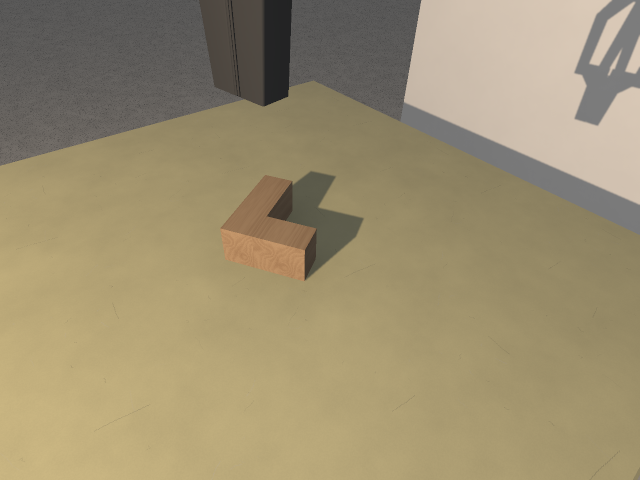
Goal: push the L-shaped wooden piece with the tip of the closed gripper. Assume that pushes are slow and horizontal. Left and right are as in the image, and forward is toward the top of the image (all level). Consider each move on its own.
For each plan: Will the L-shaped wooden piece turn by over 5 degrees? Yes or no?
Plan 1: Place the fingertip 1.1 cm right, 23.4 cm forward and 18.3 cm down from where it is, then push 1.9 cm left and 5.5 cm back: No
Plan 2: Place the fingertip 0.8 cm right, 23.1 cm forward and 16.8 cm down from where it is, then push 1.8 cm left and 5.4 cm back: No
